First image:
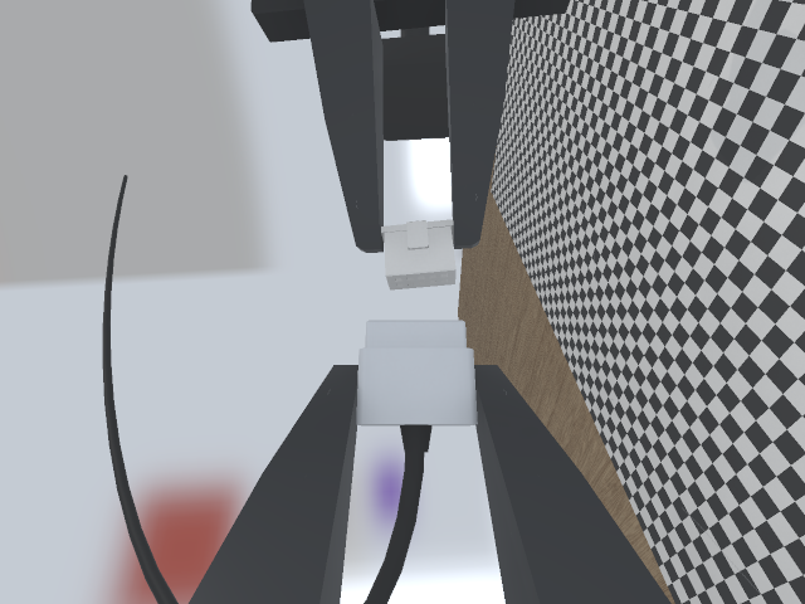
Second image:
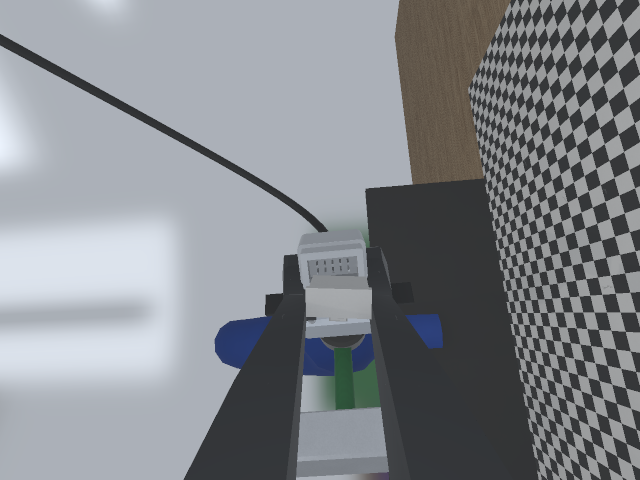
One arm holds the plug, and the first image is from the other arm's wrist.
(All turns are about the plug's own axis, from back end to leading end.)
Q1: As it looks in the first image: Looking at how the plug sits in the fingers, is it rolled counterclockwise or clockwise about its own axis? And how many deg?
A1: 0.2° counterclockwise

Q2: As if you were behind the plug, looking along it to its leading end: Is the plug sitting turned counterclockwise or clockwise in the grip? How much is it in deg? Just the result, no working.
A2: 0.2° clockwise
